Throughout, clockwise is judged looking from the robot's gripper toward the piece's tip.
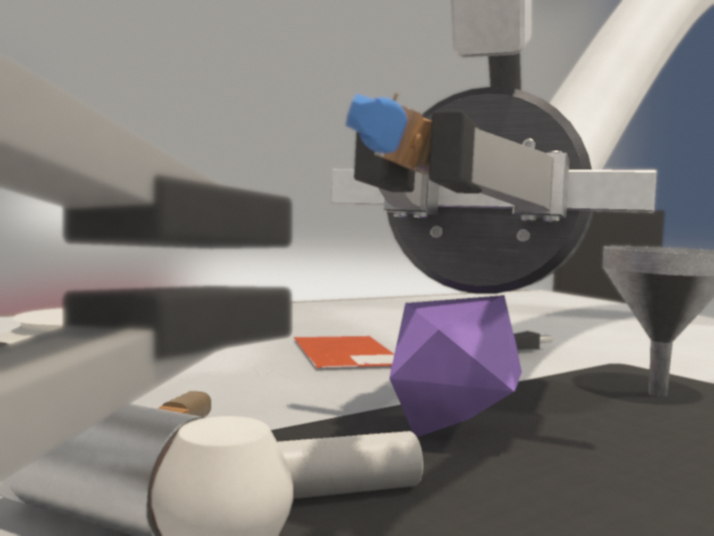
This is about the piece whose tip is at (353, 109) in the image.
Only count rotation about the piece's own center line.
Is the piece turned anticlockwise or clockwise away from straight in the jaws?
anticlockwise
